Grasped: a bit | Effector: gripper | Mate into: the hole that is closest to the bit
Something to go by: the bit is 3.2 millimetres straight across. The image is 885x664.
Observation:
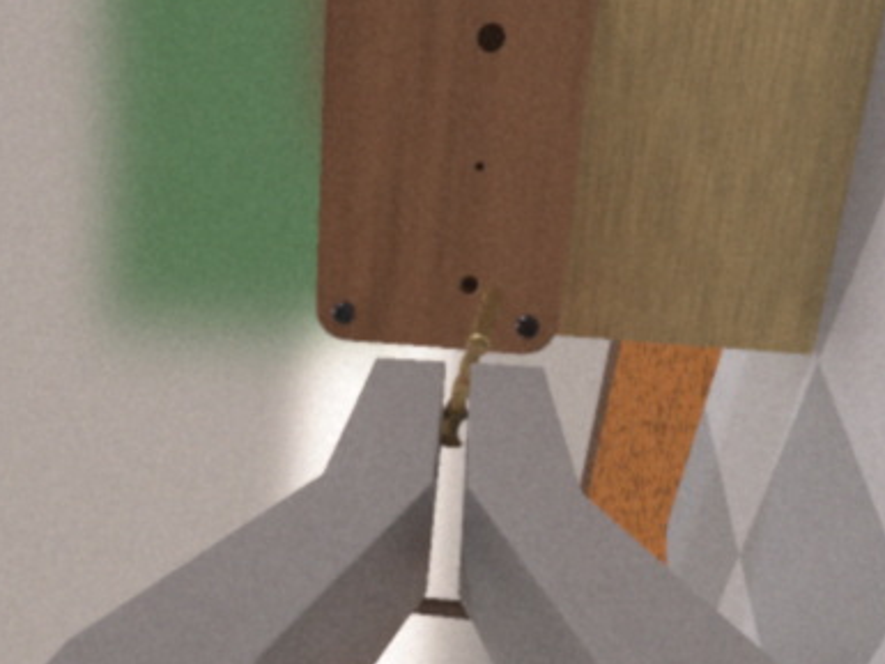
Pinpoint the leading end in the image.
(494, 294)
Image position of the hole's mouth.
(469, 285)
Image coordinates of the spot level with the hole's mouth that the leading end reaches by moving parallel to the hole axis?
(492, 274)
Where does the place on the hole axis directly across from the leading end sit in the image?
(468, 307)
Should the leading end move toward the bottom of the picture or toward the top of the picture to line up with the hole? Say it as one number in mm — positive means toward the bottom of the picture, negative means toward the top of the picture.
+2.2
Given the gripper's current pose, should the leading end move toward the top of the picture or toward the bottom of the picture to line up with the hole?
down
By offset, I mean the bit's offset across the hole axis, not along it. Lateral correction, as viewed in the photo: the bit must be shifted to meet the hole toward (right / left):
Left
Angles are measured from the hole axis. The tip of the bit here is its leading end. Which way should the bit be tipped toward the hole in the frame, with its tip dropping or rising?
dropping
